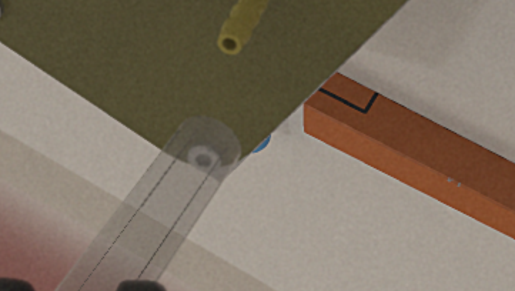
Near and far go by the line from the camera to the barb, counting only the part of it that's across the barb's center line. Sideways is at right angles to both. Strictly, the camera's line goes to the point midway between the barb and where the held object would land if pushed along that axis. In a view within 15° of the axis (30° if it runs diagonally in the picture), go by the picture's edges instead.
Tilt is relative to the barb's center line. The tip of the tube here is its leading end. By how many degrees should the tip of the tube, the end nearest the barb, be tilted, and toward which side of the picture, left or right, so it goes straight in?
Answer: 6° to the left
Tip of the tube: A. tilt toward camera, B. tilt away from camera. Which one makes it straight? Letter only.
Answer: B
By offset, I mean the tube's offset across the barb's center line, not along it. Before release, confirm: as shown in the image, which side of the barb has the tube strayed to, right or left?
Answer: Right
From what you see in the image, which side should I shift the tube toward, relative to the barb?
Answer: The left
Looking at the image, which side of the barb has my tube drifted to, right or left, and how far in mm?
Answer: Right, 4 mm
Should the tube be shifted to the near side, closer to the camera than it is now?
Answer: Yes
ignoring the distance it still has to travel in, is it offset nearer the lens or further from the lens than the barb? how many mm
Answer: further from the lens, 4 mm
